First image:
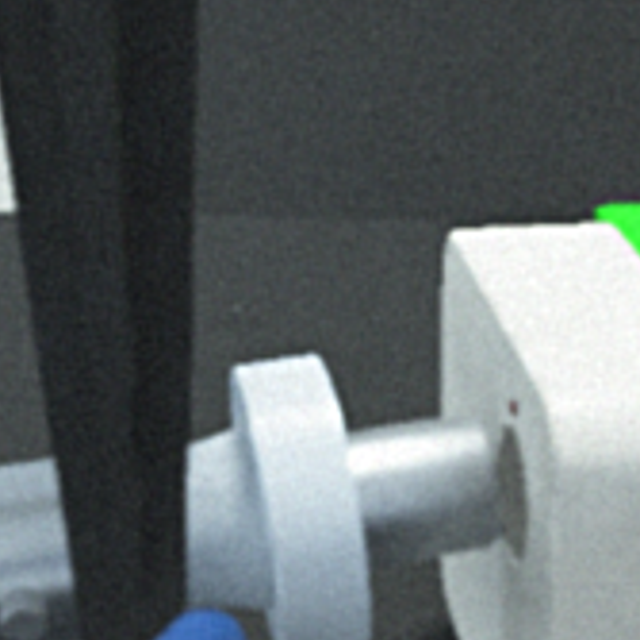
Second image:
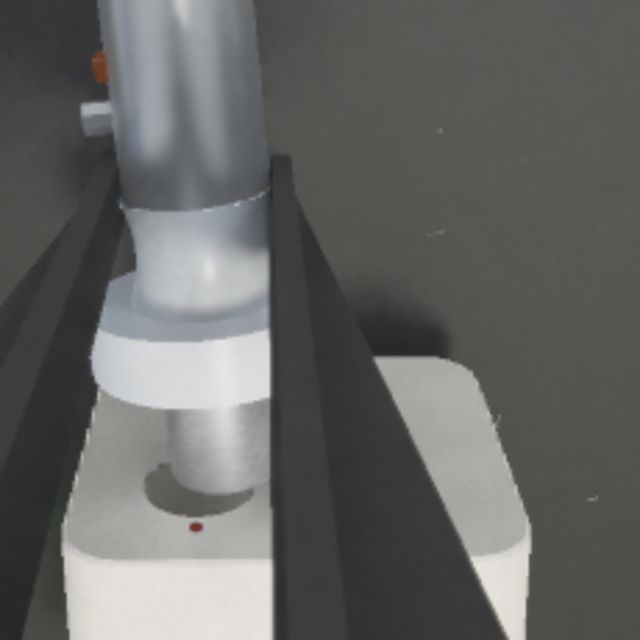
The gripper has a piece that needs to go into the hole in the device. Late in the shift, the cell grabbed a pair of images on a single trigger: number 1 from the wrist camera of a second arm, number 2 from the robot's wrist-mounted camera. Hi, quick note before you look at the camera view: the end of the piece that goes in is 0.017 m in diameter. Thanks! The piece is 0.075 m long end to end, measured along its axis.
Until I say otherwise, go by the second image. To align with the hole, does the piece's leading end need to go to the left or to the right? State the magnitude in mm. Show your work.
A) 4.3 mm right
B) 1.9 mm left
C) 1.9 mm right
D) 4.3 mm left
Tip at (226, 467), hole at (199, 484)
Gap along the axis ≈ 2.8 mm
Pushed straight in, it lands at (227, 483)
Its miss has a component of 27.5 px to the right
Scale that way ≈ 6.45 px/mm
Offset = 27.5 / 6.45 = 4.3 mm
So: D
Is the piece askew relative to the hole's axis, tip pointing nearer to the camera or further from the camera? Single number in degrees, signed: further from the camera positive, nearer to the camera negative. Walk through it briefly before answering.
If it were straight, the piece would be seen about 58° from end-on
It's seen about 62° from end-on
Its tail end leans 62 - 58 = 4° further from the camera, so its tip points nearer to the camera
So: -4
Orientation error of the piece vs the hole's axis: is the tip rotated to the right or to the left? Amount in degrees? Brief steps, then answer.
Tip at (226, 467)
50 mm back along its center line: (192, 154)
If it were straight, that would be at (218, 158)
The difference has a component of 26.1 px to the left
At about 7.01 px/mm, that's 26.1 / 7.01 = 3.7 mm
Its tail end leans asin(3.7 / 50) = 4° that way, so its tip points to the right
So: Right, 4°
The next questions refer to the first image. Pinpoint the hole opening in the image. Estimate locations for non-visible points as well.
(512, 493)
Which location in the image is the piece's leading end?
(482, 480)
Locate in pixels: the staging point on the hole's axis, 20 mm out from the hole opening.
(351, 505)
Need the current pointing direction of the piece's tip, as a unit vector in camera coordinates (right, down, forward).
[0.96, -0.17, 0.23]
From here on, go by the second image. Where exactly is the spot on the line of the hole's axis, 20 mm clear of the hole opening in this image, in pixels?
(195, 368)
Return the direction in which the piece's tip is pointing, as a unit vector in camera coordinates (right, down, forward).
[0.09, 0.96, 0.25]
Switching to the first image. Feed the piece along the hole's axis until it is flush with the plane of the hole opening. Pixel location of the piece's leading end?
(504, 478)
